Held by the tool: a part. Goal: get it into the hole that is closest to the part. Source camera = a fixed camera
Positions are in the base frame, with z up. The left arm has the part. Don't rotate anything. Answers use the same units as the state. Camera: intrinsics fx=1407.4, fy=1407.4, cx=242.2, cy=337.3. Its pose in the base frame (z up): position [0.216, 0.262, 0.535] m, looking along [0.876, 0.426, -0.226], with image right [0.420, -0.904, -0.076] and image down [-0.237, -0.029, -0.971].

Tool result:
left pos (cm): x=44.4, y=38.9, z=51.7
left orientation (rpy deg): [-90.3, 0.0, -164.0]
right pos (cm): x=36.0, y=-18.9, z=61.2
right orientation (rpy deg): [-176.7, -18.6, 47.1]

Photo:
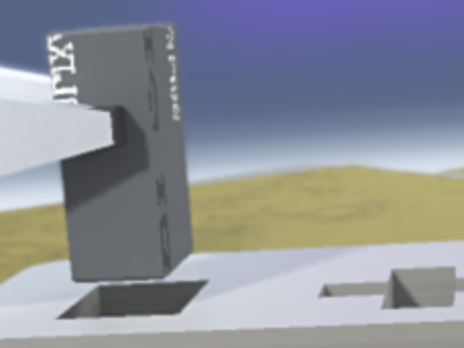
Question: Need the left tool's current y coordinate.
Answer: 38.9
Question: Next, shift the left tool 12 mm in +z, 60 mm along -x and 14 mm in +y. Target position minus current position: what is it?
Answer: x=-6.0, y=1.4, z=1.2
